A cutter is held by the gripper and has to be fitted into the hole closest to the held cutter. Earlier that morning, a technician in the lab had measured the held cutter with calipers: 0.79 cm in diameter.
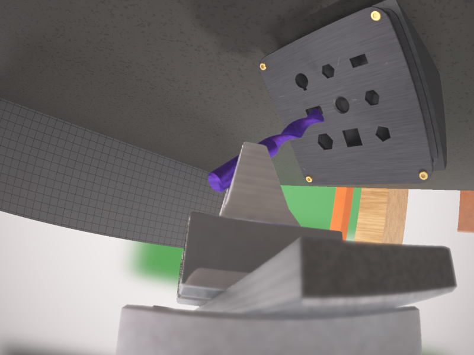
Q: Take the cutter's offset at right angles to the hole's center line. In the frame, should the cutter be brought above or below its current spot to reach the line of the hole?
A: Below
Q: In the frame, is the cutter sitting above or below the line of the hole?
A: Above
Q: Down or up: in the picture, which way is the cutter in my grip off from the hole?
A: up
